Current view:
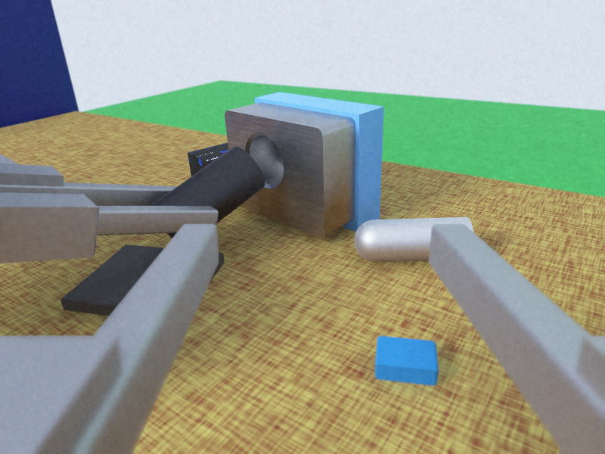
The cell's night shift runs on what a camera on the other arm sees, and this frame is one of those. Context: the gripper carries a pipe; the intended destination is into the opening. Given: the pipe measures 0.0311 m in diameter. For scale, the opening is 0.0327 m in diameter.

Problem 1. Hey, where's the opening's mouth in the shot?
(263, 161)
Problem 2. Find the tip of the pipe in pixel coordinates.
(248, 167)
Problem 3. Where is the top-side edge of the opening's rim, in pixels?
(255, 136)
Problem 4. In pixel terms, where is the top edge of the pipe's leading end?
(233, 146)
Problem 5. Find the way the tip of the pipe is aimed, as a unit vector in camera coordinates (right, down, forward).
[0.71, -0.60, 0.37]
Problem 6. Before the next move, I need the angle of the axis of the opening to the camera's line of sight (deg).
52 deg
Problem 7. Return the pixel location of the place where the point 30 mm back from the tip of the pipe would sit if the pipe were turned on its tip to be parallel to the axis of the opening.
(208, 181)
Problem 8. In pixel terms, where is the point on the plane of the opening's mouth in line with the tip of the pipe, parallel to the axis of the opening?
(264, 162)
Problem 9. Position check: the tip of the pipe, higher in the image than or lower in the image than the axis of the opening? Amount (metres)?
lower, 0.0007 m
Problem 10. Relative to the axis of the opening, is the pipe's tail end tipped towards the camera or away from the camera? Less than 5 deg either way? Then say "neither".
away
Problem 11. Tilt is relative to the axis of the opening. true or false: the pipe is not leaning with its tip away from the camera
true
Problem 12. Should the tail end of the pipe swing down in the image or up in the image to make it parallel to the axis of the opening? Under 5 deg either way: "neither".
up
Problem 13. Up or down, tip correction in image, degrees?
Down 16°
